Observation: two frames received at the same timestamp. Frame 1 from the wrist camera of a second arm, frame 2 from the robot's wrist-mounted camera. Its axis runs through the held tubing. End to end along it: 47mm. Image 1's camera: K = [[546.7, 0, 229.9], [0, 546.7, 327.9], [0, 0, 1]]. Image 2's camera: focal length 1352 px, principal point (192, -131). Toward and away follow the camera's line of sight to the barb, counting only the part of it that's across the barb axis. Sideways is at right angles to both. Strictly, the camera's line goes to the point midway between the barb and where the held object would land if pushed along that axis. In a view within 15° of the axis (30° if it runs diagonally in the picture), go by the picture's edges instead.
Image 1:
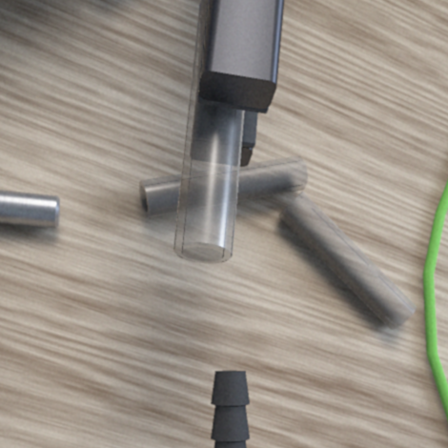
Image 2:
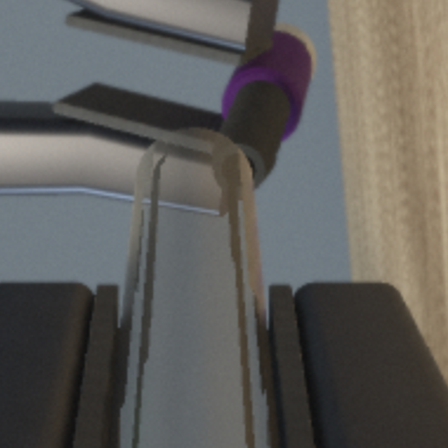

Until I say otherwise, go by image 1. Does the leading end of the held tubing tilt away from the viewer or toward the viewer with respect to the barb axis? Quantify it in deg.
toward, 9 degrees
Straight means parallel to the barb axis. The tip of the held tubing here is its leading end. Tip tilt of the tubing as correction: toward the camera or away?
As correction, the tip should be tilted 9° away from the camera.
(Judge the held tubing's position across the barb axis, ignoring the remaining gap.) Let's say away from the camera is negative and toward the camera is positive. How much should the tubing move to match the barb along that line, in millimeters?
-2.2 mm
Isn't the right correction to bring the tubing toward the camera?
No
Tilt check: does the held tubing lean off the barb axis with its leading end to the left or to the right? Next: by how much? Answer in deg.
left, 5 degrees
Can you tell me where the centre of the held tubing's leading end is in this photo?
(202, 254)
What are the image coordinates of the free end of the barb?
(230, 370)
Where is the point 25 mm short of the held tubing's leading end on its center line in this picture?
(215, 118)
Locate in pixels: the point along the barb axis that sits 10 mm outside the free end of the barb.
(230, 311)
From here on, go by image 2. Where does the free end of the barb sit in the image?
(238, 169)
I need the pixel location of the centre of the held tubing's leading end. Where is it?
(194, 181)
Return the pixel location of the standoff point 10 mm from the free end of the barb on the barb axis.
(226, 203)
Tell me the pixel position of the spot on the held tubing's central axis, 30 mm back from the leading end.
(193, 382)
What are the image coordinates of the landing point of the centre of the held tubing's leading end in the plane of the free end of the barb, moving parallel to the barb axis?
(222, 119)
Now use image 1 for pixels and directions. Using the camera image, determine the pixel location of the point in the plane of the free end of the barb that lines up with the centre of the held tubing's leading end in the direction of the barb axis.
(202, 371)
